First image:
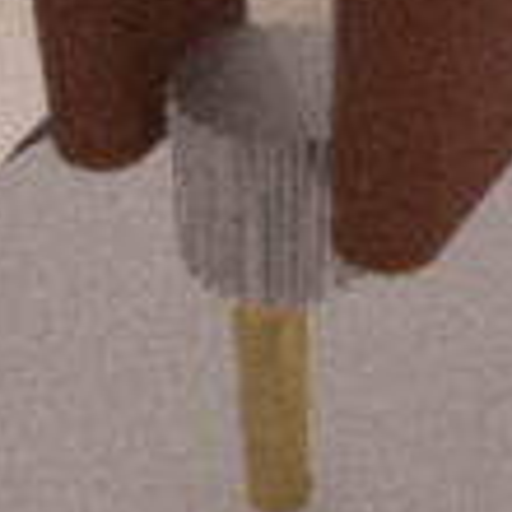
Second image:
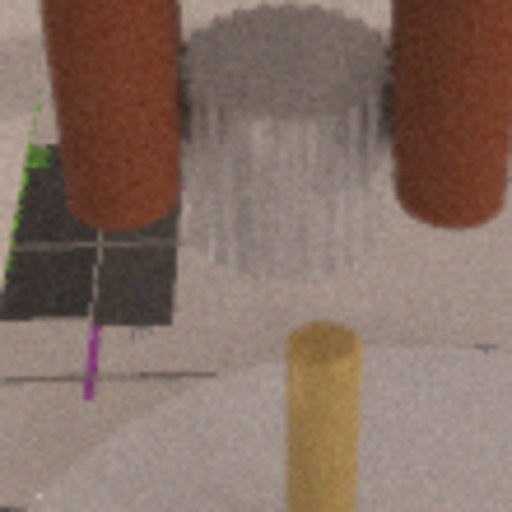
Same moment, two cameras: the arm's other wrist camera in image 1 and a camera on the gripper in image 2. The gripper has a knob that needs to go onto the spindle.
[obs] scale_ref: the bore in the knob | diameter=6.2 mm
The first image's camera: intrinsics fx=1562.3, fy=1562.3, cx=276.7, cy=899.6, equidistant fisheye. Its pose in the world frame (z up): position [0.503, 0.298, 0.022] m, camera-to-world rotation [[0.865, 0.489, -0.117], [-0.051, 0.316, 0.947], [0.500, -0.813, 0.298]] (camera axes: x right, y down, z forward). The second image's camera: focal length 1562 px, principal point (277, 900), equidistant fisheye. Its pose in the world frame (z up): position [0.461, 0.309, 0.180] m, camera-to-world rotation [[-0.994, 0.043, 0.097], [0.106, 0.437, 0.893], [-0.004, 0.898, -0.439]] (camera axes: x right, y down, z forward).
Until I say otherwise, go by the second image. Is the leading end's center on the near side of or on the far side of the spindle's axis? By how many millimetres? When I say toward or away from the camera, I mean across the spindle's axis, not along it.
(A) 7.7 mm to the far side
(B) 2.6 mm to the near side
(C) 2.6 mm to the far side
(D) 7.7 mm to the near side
C
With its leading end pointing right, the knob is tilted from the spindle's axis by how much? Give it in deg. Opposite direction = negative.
-0.1
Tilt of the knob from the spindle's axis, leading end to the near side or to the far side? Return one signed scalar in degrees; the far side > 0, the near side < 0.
+2.6
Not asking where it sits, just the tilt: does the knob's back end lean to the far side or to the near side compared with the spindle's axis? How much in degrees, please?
2.6 degrees to the near side
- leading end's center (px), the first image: (277, 241)
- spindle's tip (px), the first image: (268, 299)
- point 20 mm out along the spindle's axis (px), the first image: (257, 103)
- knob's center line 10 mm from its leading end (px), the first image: (276, 133)
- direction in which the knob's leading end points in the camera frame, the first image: [0.01, 0.40, 0.92]
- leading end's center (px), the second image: (287, 219)
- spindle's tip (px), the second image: (324, 341)
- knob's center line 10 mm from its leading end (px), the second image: (286, 111)
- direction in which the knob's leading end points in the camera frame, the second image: [0.01, 0.40, 0.92]
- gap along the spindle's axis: 10.0 mm
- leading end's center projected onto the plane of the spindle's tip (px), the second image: (288, 319)
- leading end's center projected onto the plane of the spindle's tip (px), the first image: (282, 332)
